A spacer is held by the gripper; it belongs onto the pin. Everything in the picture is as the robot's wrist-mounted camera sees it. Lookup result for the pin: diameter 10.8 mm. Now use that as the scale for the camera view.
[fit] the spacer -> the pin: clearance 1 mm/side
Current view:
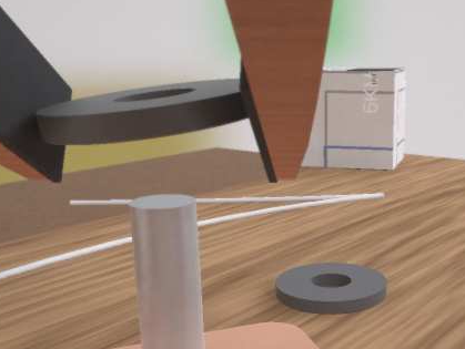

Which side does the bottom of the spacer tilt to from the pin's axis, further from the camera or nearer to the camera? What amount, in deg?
1 degree further

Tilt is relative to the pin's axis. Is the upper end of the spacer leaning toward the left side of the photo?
Yes
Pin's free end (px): (162, 201)
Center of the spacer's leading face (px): (160, 120)
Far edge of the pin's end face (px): (162, 194)
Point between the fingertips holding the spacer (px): (169, 135)
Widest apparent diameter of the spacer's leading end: 227 px
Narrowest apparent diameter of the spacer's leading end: 29 px
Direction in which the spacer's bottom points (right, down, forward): [0.11, 0.94, 0.32]
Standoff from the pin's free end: 13 mm
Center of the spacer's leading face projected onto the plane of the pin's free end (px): (165, 202)
